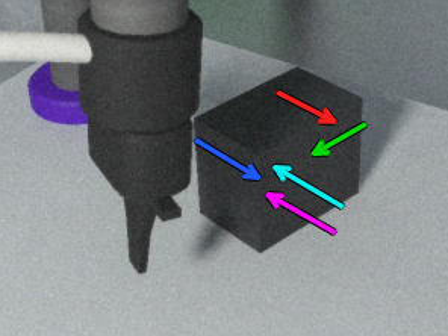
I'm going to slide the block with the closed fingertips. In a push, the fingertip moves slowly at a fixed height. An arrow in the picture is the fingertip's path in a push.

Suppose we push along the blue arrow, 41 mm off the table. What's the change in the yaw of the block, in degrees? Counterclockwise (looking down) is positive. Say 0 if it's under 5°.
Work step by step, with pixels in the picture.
The push goes from (197, 140) to (257, 177).
In the picture, it goes mostly right.
The center of mass is at (279, 156).
The push's line passes below the center of mass.
Pushing right, below the center of mass, turns it counterclockwise.
Answer: 42
